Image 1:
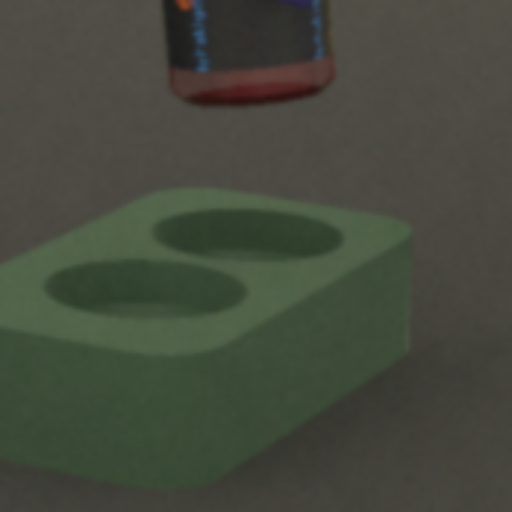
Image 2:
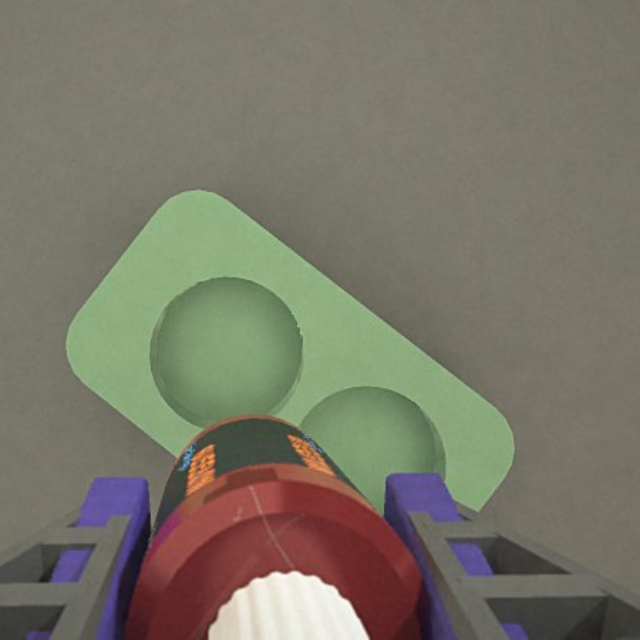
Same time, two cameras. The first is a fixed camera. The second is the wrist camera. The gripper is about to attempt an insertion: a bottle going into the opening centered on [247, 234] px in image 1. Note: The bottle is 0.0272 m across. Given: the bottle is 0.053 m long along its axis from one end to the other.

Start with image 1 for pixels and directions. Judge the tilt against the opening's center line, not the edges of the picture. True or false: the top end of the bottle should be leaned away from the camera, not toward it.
False
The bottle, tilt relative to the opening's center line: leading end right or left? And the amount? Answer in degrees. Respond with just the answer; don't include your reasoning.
7° right
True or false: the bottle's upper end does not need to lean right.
false
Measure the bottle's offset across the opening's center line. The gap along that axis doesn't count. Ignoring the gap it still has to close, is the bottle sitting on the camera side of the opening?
Yes
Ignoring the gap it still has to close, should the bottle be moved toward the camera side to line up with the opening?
No
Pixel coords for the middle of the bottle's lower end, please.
[253, 94]
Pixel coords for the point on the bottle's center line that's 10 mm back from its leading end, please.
[248, 34]
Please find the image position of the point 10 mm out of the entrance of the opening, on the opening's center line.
[249, 178]
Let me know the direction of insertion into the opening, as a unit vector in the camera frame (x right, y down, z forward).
[-0.02, 0.99, 0.12]
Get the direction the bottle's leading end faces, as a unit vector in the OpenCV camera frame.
[0.09, 1.00, 0.04]
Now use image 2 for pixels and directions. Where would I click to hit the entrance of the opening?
[367, 464]
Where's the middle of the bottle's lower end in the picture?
[251, 500]
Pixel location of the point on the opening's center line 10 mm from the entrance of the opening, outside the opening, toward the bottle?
[376, 483]
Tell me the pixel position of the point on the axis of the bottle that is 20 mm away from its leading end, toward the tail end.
[262, 553]
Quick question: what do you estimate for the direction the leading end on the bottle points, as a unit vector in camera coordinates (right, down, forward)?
[-0.08, 0.13, 0.99]
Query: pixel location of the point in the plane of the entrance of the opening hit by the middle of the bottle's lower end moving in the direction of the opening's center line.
[255, 440]
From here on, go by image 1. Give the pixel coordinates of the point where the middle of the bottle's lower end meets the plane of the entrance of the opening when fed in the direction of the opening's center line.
[248, 275]
